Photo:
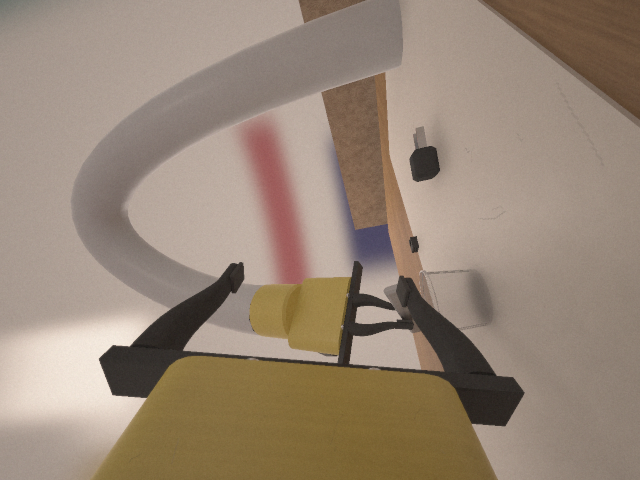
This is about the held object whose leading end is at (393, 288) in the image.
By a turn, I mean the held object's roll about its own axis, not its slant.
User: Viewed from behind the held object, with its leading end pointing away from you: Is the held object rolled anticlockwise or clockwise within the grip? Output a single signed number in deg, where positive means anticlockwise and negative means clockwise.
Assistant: -18
